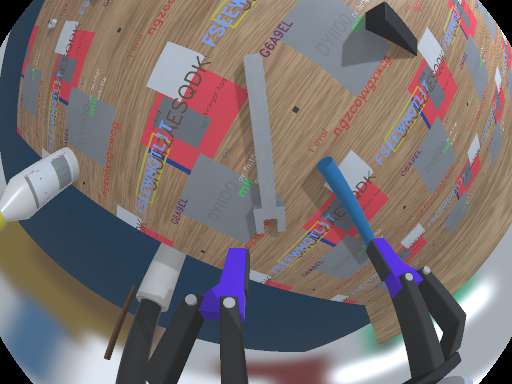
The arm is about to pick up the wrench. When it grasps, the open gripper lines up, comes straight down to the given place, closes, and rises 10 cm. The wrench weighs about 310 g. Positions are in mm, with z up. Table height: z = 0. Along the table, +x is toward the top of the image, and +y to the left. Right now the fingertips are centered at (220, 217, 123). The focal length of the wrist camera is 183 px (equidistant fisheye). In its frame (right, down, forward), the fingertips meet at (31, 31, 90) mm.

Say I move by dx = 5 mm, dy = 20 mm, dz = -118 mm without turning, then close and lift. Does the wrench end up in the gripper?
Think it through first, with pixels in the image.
Open fingertips: (233, 163) and (297, 163)
Their height above the table: 6 mm
Way in: clear.
The fingers overlap it by 4 mm from their tips.
Width at the pads: 17 mm
Once gripped, the pads press on it about 5° from head-on.
Weight: about 310 g
Center of mass: (264, 163), 0 mm horizontally from the middle of where it's gripped
The pads can hold that.
Answer: Yes.

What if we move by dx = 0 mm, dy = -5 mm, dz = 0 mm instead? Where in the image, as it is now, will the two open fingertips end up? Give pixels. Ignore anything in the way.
(259, 253) and (374, 243)

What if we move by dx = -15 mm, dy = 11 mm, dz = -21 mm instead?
(233, 246) and (333, 241)
